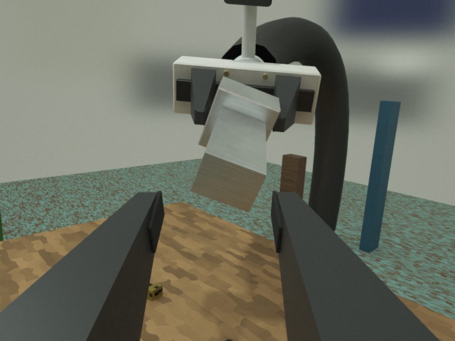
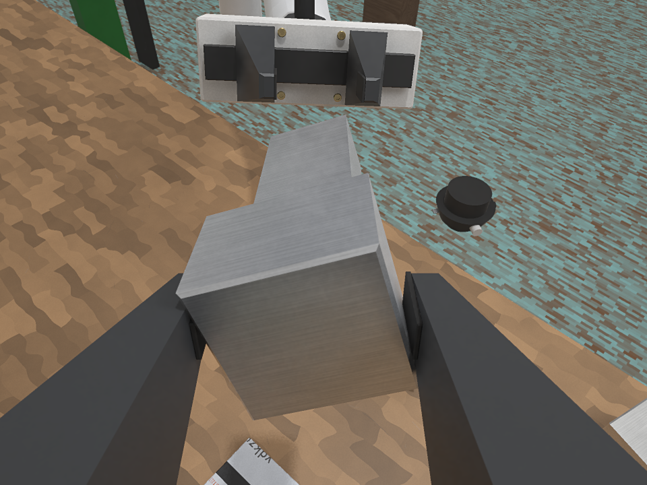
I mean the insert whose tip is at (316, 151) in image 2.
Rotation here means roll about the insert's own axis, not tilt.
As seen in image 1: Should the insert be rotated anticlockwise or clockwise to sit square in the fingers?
anticlockwise
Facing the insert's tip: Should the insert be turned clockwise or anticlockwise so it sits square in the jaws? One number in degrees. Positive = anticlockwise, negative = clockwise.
17
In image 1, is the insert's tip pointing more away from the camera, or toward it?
toward
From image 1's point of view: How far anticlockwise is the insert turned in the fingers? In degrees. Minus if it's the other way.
-17
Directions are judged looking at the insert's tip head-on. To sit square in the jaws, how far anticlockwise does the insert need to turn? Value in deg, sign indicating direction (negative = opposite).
17
